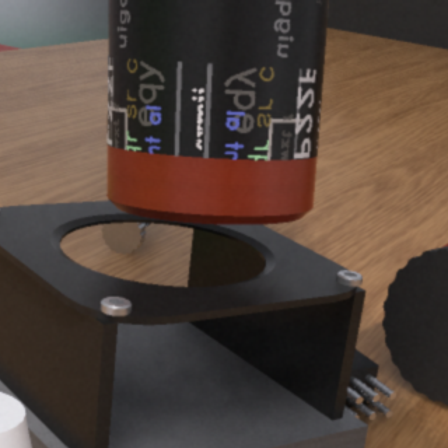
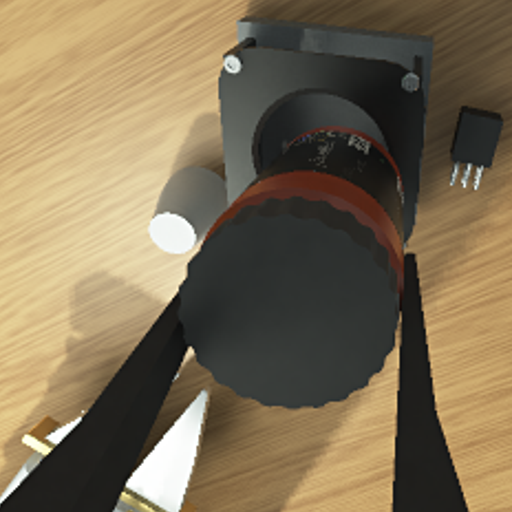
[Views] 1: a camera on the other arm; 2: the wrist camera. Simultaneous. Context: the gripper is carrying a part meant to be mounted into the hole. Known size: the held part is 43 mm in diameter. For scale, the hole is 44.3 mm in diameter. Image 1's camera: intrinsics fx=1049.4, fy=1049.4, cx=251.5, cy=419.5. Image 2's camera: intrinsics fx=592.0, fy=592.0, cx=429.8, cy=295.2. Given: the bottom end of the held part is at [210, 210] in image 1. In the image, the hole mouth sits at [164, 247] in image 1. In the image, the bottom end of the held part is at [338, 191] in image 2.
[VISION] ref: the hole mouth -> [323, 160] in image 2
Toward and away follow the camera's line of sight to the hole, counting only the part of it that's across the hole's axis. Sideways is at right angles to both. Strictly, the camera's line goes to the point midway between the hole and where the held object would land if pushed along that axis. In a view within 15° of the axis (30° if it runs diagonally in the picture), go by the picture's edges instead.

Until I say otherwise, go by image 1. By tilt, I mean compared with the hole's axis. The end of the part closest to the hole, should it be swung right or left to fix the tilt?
It should be swung left.
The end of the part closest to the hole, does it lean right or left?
It leans right.
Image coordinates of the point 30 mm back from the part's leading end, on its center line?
[216, 59]
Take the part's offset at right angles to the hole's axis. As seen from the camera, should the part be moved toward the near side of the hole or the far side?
far
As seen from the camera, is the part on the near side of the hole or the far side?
near
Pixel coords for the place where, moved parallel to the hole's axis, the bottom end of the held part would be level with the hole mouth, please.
[205, 254]
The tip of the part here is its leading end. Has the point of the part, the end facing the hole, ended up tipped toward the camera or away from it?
Toward the camera
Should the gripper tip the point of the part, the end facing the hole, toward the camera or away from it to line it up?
Away from it
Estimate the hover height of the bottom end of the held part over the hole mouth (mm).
9.7 mm
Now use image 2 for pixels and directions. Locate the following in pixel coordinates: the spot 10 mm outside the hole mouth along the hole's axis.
[319, 171]
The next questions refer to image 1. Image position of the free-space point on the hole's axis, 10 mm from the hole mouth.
[168, 201]
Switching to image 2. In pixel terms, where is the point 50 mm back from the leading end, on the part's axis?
[319, 240]
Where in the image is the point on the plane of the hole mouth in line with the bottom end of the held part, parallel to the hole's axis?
[341, 180]
